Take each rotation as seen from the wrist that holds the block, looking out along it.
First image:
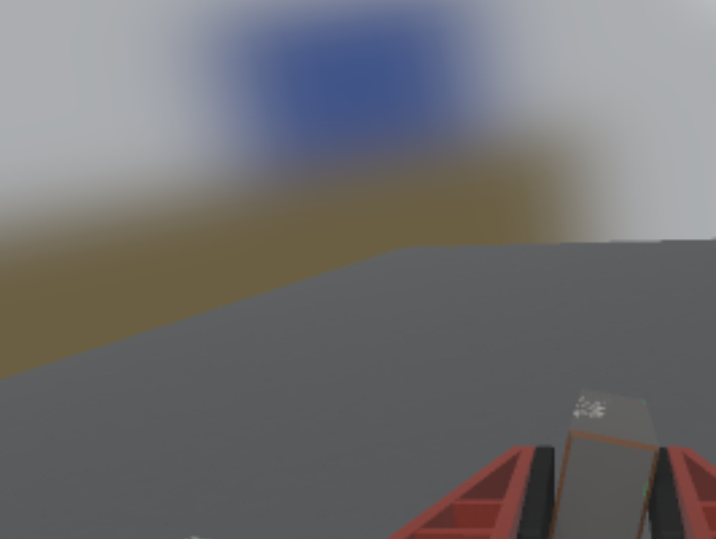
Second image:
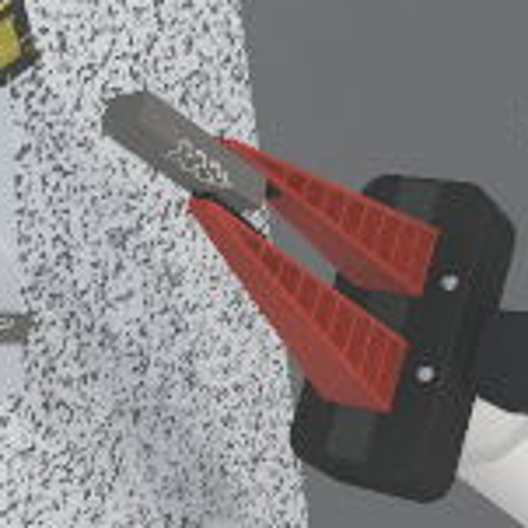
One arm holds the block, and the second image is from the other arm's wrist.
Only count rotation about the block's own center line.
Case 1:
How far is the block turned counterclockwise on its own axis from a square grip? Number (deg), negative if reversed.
-11
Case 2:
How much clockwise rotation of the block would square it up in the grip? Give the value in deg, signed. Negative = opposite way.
-11
